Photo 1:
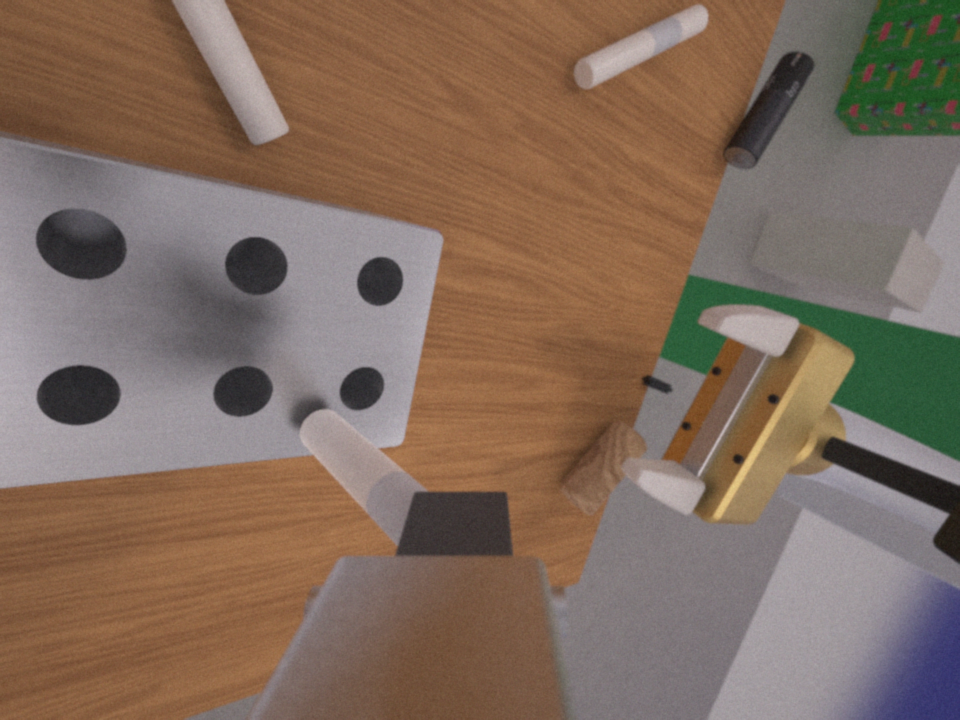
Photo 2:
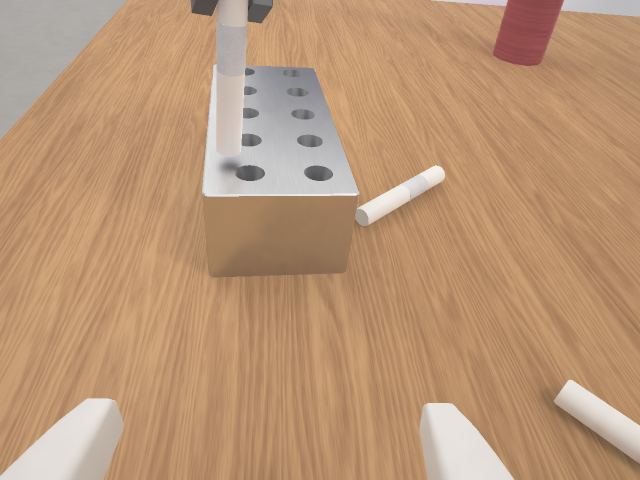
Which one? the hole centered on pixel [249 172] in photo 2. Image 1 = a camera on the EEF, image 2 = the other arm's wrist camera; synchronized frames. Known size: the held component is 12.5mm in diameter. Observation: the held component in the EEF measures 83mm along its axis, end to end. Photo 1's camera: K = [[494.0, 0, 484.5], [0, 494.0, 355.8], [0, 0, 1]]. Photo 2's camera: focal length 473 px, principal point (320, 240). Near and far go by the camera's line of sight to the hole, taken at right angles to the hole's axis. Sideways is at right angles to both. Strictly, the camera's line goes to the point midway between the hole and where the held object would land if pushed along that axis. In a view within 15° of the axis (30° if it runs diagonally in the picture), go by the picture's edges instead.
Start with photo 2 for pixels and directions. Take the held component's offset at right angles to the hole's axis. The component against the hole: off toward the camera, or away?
away

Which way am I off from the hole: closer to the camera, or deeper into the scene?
Deeper into the scene.

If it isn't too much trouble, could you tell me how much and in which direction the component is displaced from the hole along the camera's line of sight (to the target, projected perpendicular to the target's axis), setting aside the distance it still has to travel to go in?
14 mm away from the camera

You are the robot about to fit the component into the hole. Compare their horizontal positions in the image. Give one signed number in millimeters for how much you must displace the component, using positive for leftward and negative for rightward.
-10 mm

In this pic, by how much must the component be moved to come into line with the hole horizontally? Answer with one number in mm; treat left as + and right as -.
-10 mm

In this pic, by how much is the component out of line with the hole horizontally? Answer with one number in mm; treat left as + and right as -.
+10 mm

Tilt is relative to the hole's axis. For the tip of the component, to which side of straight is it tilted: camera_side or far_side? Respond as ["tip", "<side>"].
["tip", "far_side"]

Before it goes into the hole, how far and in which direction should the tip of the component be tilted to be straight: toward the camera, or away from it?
3° toward the camera

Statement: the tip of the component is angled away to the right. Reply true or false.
false

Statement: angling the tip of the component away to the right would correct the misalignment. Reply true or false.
true
